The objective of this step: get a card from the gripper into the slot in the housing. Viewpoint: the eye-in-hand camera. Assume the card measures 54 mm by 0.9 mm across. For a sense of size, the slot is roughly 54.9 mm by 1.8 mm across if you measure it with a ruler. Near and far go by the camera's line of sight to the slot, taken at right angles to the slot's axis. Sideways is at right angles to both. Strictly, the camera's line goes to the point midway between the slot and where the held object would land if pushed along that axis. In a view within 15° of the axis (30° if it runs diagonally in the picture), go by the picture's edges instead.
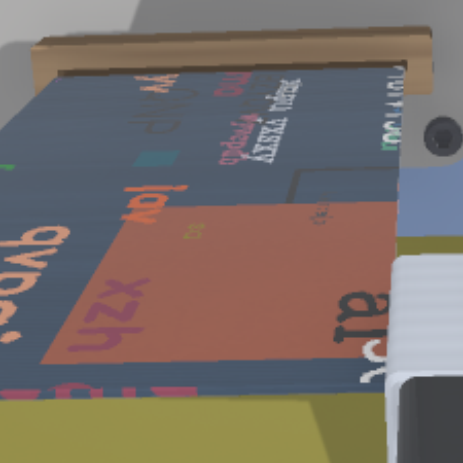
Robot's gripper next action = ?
It's lined up and straight, so guide it straight in.
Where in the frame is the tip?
x=229, y=74
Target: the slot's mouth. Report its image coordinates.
x=231, y=70
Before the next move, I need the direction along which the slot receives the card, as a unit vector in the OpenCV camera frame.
[0.02, -0.22, 0.98]
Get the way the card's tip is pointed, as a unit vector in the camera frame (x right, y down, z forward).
[0.02, -0.22, 0.98]
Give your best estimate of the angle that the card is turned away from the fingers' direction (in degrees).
0 deg
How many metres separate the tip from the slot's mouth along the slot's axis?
0.0021 m
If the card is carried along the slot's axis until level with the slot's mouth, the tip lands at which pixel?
x=231, y=70
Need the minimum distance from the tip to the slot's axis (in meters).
0.0000 m
